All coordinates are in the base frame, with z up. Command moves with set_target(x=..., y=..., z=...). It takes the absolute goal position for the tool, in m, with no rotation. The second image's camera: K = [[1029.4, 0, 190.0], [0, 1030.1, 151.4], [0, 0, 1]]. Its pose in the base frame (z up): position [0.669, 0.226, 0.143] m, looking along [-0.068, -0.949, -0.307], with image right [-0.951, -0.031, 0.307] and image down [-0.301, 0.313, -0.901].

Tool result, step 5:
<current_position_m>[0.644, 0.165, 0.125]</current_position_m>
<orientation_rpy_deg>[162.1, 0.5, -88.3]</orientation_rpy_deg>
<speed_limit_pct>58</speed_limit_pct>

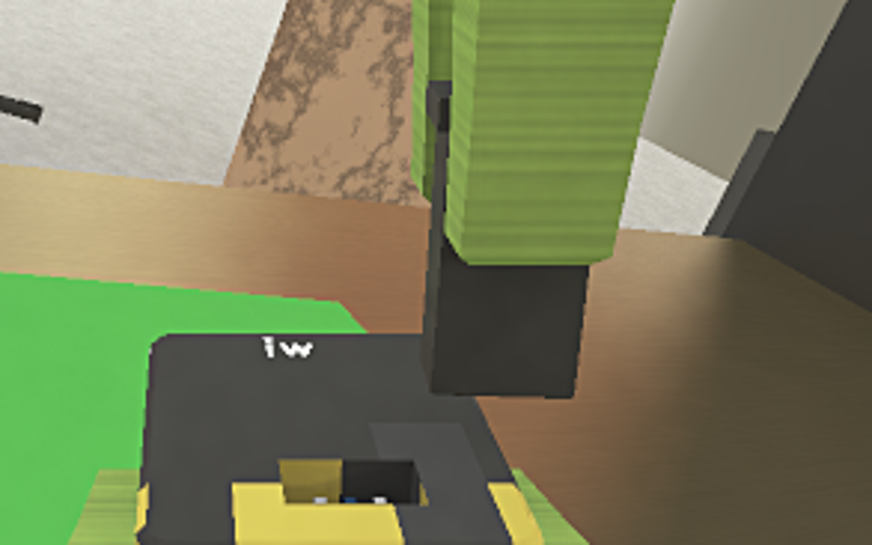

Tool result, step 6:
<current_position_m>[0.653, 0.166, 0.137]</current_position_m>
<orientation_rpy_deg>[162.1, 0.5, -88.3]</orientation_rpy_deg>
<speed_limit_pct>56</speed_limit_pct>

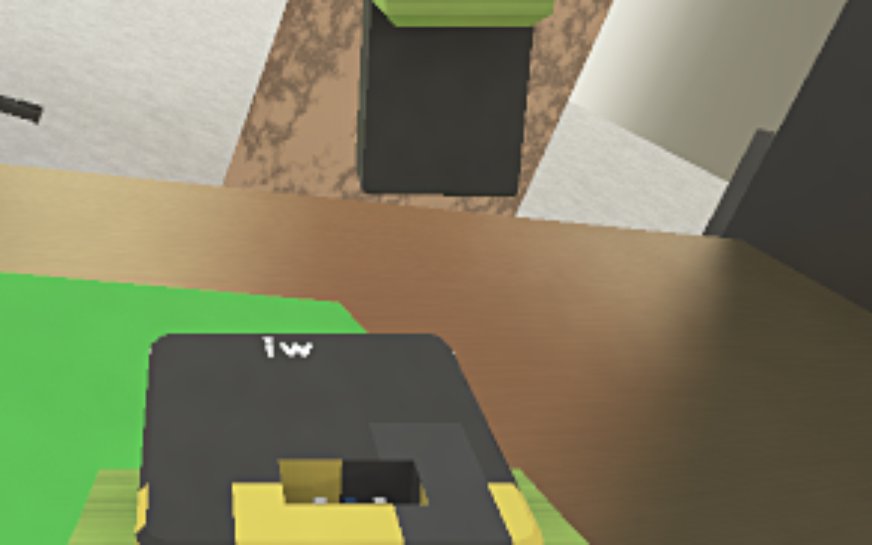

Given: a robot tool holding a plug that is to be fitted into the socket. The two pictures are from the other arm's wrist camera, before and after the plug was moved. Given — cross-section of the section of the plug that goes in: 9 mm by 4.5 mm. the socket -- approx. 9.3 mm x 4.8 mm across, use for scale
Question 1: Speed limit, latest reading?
56%
